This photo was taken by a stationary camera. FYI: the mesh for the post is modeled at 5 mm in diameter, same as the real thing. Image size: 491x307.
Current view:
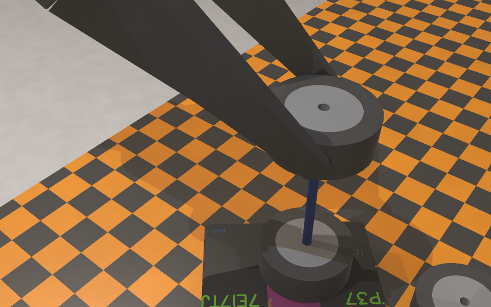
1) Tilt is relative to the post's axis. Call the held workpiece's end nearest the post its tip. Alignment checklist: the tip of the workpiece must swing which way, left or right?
right
